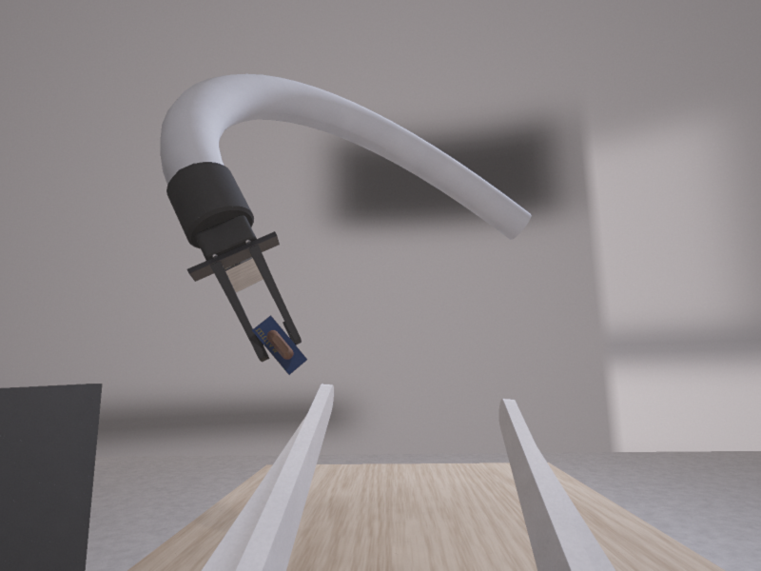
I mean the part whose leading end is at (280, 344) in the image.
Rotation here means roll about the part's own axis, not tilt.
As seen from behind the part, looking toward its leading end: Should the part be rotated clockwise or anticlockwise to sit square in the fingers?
anticlockwise
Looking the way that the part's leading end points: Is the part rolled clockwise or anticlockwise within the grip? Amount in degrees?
13° clockwise
